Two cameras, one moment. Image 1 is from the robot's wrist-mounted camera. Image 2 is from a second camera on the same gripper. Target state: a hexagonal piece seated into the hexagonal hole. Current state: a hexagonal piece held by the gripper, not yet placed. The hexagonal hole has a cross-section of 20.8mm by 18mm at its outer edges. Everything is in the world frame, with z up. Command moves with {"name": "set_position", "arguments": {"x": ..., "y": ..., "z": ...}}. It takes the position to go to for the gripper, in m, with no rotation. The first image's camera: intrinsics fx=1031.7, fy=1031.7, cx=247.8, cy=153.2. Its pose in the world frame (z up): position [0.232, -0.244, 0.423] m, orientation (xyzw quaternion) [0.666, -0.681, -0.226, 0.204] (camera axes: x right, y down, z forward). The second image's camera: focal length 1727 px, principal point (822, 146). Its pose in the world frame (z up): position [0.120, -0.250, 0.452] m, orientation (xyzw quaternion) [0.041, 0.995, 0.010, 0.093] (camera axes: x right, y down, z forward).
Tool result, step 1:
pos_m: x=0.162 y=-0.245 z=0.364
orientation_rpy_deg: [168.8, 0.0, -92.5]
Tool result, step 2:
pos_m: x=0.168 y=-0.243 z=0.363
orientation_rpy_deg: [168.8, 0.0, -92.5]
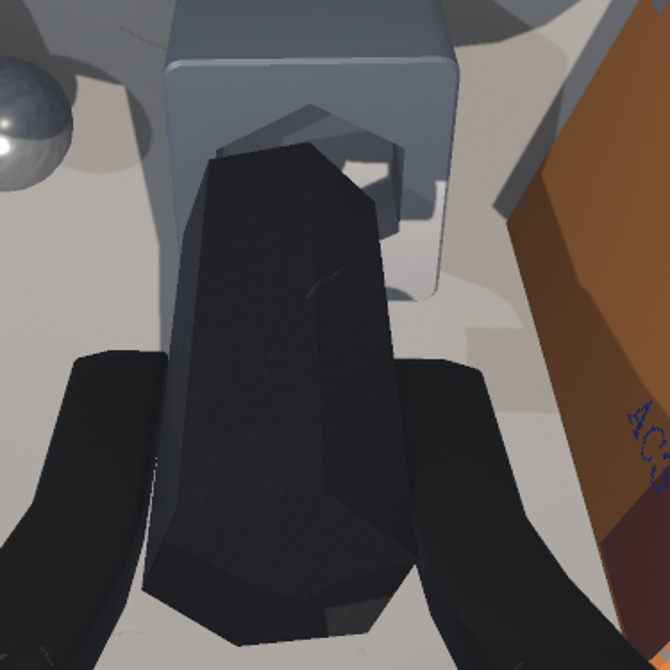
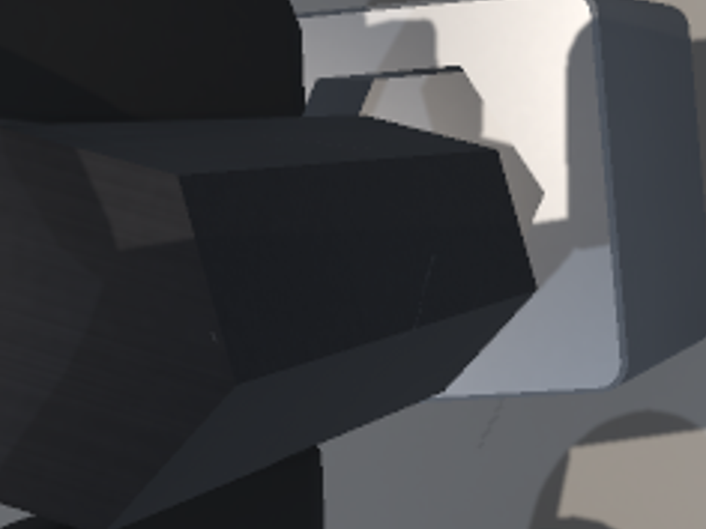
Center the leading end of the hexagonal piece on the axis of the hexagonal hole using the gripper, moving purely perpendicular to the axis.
{"name": "set_position", "arguments": {"x": 0.169, "y": -0.246, "z": 0.363}}
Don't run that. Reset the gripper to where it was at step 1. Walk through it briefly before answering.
Now at x=0.168 y=-0.243 z=0.363
Move by x=-0.006 y=-0.002 z=0.001
x: 0.168 - 0.006 = 0.162
y: -0.243 - 0.002 = -0.245
z: 0.363 + 0.001 = 0.364
Final answer: {"name": "set_position", "arguments": {"x": 0.162, "y": -0.245, "z": 0.364}}
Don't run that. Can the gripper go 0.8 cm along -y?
{"name": "set_position", "arguments": {"x": 0.168, "y": -0.251, "z": 0.363}}
